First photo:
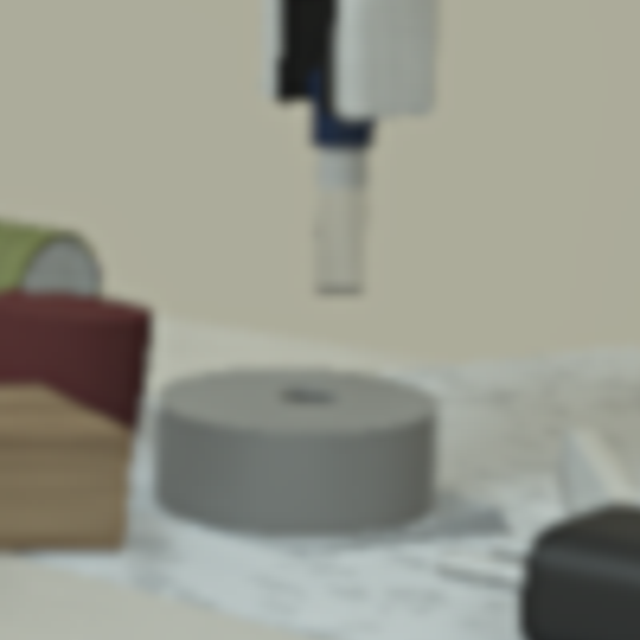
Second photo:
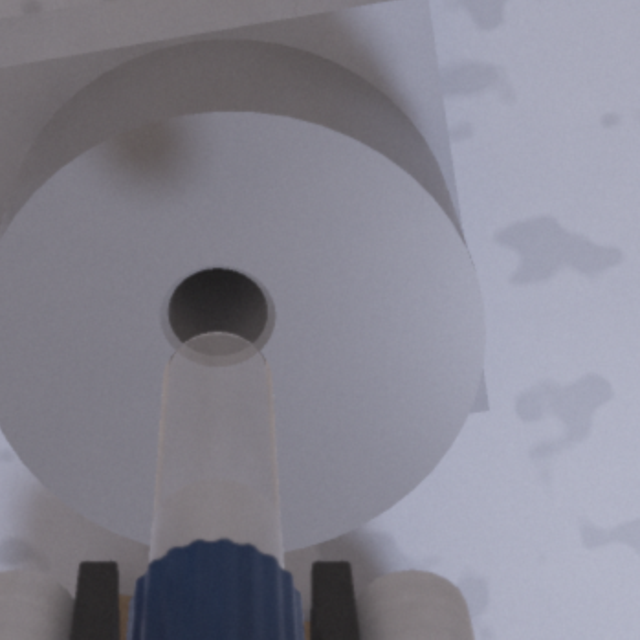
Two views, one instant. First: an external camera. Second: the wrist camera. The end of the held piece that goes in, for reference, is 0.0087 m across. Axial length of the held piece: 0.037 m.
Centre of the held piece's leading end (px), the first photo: (338, 291)
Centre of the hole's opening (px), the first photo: (308, 395)
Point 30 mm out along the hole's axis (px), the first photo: (313, 220)
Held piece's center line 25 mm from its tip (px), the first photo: (342, 144)
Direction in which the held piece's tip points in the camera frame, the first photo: [-0.01, 0.98, 0.19]
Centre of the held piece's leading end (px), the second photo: (217, 375)
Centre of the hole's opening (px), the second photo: (217, 316)
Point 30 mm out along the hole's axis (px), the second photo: (217, 546)
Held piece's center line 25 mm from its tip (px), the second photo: (216, 612)
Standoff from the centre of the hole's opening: 17.4 mm
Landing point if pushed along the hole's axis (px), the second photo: (217, 262)
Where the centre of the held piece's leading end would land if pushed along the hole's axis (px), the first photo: (335, 391)
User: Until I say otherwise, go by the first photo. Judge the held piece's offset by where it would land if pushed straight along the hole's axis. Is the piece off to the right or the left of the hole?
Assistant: It's off to the right.
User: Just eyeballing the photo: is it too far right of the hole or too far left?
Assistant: It's too far right.
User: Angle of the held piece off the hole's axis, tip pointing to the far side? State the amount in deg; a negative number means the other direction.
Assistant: 0
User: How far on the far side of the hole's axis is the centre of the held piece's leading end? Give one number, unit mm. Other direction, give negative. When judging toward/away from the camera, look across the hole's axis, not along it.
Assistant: 3.2
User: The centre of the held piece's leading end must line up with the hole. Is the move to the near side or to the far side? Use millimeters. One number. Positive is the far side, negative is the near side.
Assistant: -3.2
